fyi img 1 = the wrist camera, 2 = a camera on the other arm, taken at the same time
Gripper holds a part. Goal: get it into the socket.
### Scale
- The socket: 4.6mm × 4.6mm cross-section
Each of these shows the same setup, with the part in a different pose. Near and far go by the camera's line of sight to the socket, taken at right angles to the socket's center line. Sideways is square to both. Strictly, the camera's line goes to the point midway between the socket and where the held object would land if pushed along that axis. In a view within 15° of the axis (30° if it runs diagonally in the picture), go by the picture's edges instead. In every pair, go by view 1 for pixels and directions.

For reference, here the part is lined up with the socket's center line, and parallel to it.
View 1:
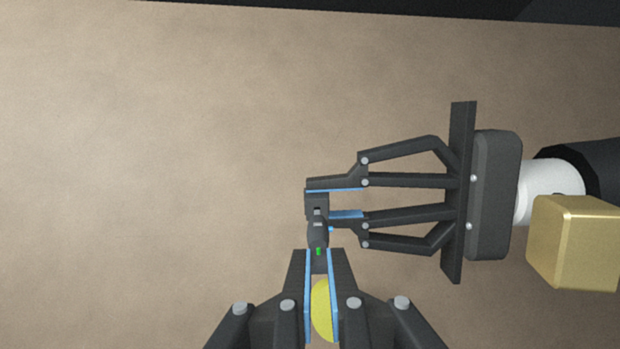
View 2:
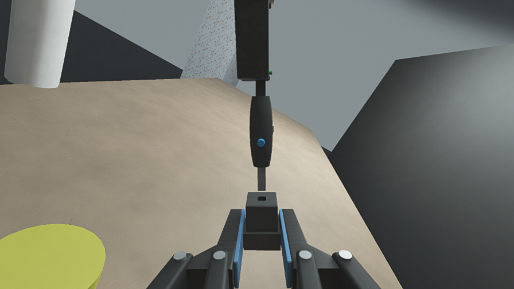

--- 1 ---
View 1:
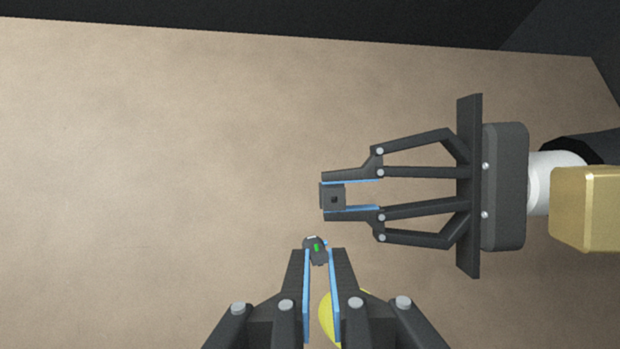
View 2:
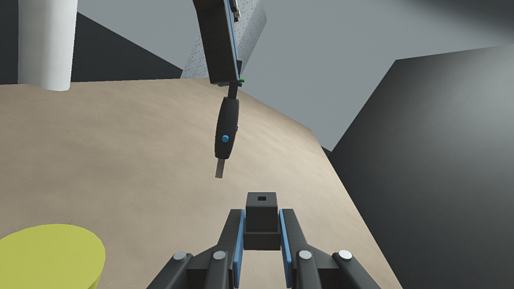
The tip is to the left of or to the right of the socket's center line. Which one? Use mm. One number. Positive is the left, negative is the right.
23.0

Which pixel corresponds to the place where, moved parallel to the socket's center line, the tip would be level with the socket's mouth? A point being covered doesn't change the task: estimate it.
(309, 237)

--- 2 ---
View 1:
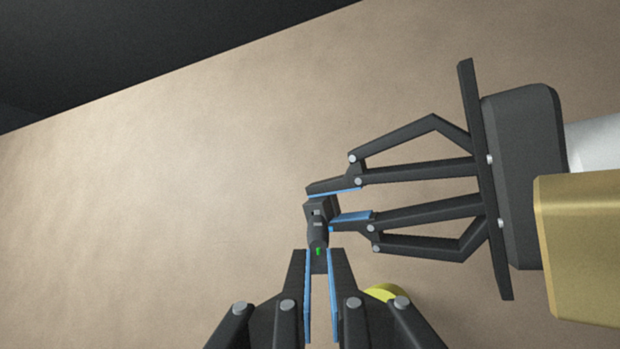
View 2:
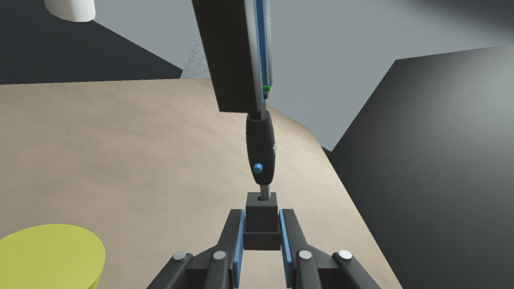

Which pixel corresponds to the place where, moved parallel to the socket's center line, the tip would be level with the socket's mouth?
(318, 211)

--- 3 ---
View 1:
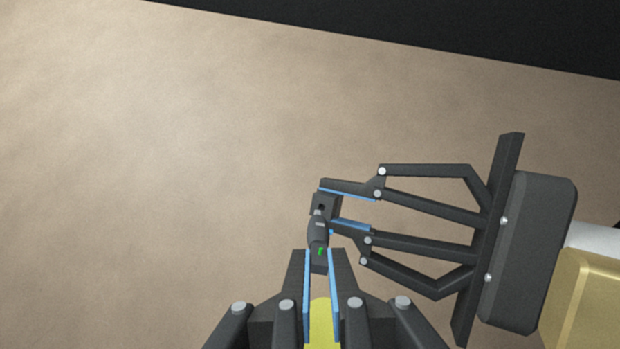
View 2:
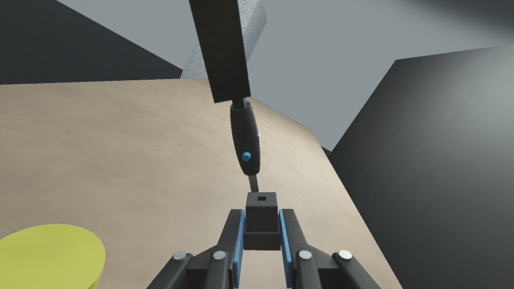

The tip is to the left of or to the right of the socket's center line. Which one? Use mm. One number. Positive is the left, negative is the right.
1.7

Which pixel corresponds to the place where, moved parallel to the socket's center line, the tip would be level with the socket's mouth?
(319, 211)
